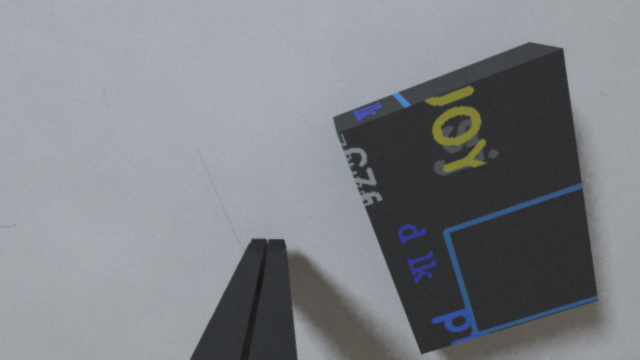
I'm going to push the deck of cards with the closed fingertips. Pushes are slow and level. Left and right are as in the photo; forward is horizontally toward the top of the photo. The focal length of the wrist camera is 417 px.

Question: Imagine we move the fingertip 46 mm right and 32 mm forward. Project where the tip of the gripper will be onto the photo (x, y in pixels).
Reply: [418, 160]

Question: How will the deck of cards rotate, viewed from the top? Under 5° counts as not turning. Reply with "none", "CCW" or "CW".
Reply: CW
